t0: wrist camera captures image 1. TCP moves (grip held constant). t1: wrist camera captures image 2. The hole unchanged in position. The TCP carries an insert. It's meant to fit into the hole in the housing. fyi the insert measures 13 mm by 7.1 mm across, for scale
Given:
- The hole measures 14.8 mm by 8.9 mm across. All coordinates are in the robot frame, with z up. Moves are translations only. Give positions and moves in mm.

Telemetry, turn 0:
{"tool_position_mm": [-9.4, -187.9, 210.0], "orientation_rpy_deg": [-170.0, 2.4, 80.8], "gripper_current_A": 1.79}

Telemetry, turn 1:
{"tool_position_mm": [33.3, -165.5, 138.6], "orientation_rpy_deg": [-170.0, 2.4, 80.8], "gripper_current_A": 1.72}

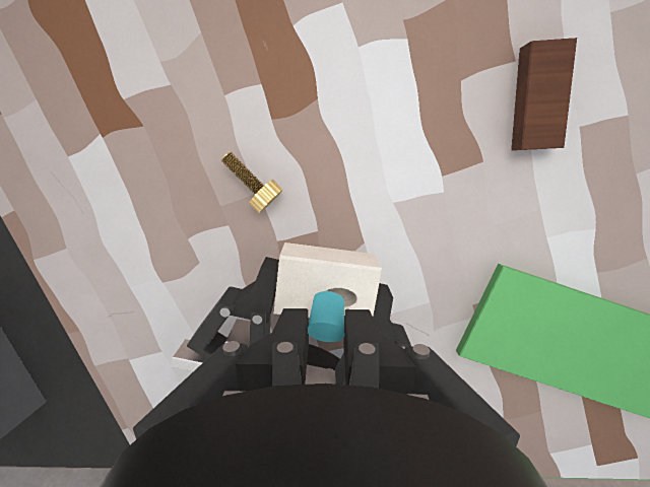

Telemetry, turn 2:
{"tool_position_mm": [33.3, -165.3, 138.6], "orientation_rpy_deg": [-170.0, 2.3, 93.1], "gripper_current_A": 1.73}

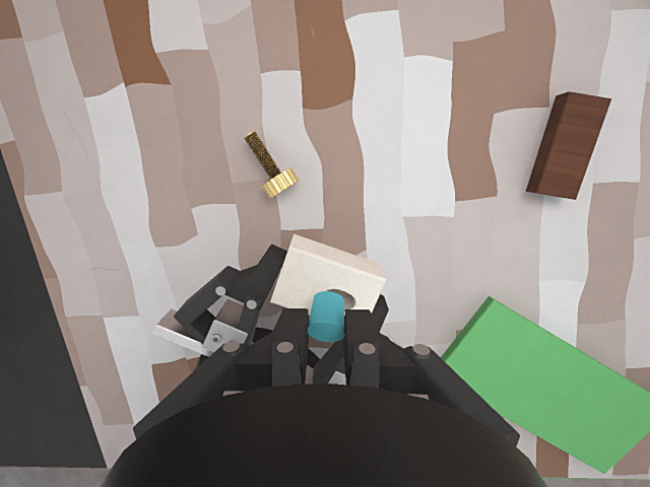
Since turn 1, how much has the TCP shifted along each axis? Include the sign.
[0.0, 0.2, 0.0]
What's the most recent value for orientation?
[-170.0, 2.3, 93.1]
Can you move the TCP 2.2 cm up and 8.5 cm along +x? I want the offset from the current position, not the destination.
[85.0, 0.0, 22.0]
